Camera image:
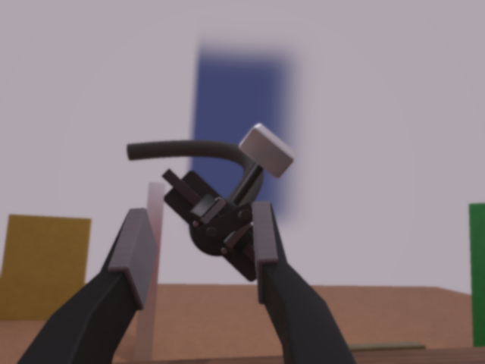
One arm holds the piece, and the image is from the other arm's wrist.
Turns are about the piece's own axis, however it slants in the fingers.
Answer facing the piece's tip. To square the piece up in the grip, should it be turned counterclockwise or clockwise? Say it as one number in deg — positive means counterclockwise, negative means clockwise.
20
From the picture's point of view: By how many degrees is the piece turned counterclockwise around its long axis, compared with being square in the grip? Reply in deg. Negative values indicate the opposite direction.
-20
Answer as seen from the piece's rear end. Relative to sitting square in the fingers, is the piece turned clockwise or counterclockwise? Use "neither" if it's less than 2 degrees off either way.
counterclockwise
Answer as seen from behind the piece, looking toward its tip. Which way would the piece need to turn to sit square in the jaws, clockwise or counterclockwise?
clockwise
